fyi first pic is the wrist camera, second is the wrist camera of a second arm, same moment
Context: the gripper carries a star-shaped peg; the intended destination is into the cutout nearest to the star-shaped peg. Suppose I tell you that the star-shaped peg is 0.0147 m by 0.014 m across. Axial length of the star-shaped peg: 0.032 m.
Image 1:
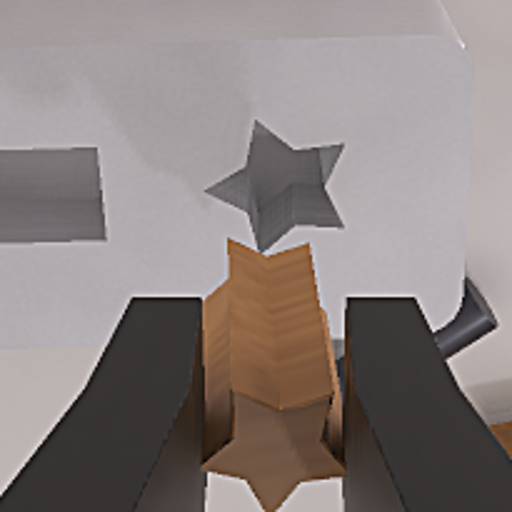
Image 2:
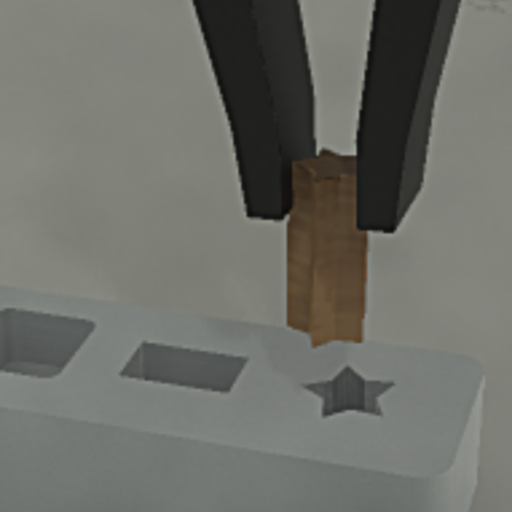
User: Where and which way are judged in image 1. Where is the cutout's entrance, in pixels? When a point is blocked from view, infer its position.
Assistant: x=281, y=188
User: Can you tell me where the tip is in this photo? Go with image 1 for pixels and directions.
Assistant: x=263, y=289
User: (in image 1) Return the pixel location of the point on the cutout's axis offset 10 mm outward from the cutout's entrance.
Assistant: x=284, y=224
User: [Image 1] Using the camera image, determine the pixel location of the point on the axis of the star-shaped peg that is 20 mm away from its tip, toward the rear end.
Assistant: x=271, y=381
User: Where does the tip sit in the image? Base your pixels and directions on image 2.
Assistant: x=329, y=329
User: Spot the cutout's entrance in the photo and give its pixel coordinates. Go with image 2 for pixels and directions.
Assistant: x=349, y=393
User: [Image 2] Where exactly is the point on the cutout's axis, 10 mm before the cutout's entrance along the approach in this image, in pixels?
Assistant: x=349, y=348
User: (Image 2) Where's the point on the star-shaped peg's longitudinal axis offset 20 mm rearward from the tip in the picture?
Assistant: x=331, y=229
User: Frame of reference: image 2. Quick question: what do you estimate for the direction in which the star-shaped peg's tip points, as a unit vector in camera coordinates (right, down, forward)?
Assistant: [-0.02, 0.85, 0.53]
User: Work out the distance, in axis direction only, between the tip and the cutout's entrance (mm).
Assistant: 16.7 mm
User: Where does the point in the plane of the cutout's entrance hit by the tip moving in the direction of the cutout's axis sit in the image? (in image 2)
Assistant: x=329, y=405
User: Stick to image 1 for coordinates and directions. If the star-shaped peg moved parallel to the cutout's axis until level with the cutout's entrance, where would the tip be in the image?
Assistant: x=261, y=224
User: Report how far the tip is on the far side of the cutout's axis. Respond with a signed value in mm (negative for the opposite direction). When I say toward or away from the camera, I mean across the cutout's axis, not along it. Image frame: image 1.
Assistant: 4.7
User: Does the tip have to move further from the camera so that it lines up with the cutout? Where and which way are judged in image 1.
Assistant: No
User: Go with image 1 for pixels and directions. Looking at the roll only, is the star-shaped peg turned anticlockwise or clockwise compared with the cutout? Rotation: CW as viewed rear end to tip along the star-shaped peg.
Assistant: Anticlockwise
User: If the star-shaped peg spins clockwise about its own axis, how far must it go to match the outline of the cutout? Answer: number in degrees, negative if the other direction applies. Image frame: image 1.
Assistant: 11.6
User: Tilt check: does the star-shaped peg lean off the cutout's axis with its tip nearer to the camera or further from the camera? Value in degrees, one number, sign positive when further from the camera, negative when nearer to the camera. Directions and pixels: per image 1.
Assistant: 2.2
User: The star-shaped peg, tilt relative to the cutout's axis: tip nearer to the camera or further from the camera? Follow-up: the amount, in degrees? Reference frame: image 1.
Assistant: Further, 2.2°
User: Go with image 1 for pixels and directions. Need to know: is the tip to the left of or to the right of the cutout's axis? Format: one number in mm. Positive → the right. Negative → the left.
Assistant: -2.8
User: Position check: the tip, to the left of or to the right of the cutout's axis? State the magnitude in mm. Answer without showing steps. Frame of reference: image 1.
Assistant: Left, 2.8 mm
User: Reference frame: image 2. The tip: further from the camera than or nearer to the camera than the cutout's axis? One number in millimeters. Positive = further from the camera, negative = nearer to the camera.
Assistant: -3.9
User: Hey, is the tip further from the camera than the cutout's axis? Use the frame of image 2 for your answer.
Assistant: No
